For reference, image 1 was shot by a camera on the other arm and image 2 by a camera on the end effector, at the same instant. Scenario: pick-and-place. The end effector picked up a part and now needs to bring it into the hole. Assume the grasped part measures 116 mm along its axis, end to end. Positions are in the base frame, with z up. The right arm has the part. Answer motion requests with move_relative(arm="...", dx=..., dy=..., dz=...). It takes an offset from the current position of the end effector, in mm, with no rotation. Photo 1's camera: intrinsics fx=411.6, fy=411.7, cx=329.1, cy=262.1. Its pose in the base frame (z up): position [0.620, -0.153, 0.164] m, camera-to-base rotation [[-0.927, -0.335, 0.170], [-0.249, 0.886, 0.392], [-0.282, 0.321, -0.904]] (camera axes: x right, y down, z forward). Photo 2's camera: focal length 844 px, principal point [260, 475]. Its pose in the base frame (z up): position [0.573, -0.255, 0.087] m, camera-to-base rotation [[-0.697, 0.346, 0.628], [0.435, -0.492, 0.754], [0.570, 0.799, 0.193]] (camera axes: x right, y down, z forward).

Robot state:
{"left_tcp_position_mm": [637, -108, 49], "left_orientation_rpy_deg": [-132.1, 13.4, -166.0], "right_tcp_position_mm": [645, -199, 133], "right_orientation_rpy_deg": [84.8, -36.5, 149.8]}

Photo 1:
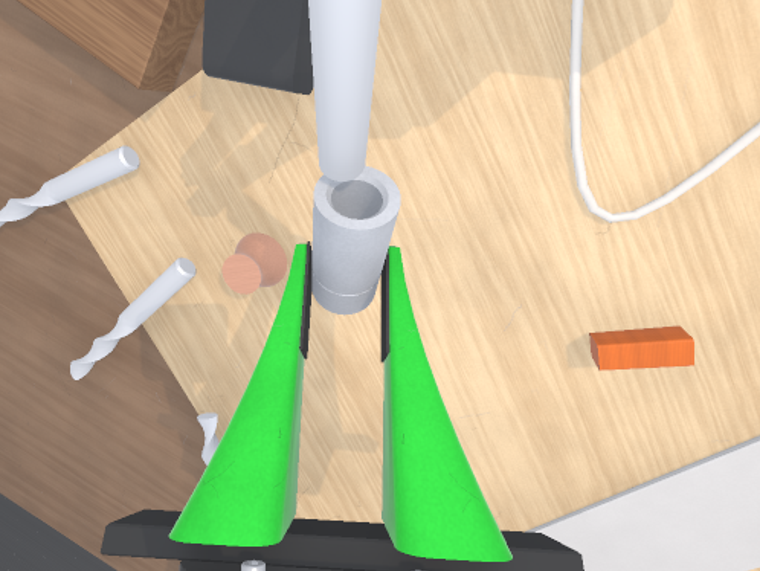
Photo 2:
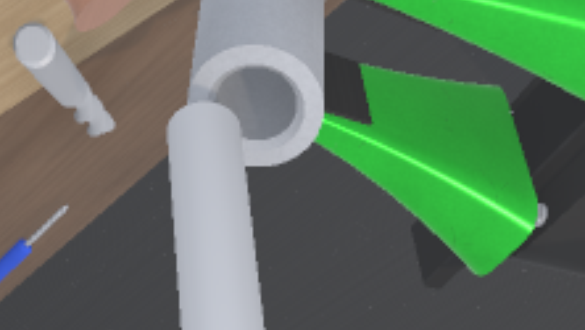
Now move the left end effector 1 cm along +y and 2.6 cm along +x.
move_relative(arm="left", dx=26, dy=10, dz=0)
